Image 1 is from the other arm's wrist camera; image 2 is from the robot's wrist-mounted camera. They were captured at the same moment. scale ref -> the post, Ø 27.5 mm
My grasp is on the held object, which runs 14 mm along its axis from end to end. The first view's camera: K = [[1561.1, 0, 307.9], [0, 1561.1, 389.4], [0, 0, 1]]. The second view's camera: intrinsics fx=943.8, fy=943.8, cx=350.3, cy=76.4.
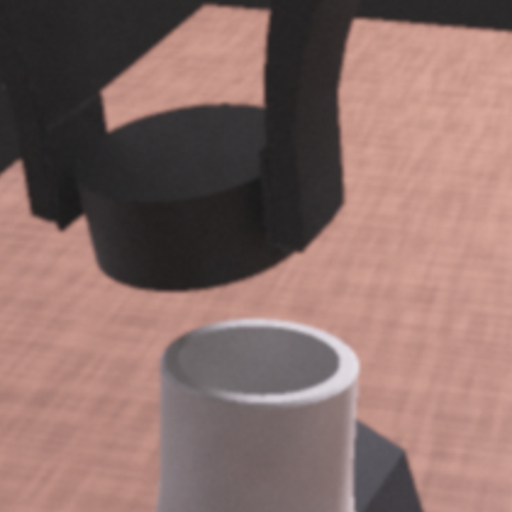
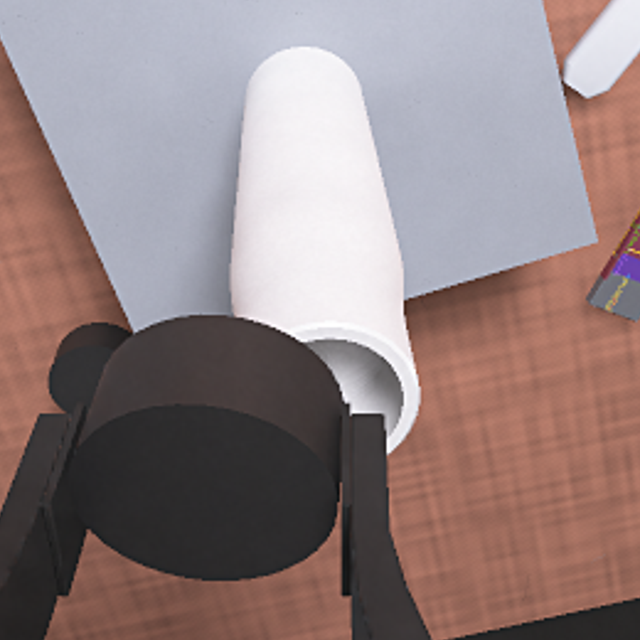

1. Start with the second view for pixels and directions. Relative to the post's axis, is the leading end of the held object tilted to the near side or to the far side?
Near side
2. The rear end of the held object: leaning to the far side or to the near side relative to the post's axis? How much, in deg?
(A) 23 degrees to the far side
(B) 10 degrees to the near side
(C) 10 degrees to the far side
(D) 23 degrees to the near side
C
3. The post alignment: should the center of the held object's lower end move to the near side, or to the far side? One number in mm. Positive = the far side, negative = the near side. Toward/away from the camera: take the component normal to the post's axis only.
10
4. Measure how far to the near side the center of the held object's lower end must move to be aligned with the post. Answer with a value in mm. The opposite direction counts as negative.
-10
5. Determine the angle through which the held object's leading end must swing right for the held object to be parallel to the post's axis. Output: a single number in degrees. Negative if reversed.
-7
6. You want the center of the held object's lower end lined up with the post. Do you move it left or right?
Right
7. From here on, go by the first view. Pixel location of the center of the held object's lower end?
[203, 238]
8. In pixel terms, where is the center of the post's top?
[259, 358]
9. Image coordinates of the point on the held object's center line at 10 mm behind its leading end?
[191, 175]
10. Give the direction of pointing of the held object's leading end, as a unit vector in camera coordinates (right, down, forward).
[0.14, 0.83, 0.54]
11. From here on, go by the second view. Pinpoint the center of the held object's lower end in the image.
[222, 403]
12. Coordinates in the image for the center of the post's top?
[326, 404]
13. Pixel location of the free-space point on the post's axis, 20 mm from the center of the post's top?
[334, 510]
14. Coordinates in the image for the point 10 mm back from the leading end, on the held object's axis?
[209, 470]
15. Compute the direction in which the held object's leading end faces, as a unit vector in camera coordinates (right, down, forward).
[0.05, -0.49, 0.87]
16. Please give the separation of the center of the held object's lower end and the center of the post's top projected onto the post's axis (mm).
12
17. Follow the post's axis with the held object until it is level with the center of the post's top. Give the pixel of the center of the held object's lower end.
[227, 348]
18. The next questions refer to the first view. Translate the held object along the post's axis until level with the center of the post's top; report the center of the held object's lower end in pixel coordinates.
[203, 312]
